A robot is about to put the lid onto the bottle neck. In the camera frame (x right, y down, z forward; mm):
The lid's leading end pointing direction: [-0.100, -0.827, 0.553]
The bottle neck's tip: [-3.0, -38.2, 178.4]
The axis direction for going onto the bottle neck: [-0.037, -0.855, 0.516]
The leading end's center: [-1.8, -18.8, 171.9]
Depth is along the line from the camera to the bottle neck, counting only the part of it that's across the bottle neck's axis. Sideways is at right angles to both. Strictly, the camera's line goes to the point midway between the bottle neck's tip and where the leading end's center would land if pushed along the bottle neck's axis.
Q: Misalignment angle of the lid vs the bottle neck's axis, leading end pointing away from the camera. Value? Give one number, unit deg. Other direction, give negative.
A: 3
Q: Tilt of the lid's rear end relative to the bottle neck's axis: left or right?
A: right
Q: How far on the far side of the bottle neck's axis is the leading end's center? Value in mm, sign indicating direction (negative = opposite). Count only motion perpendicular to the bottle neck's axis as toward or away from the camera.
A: 4.5
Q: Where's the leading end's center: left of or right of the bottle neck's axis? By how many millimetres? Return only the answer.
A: right, 0.4 mm
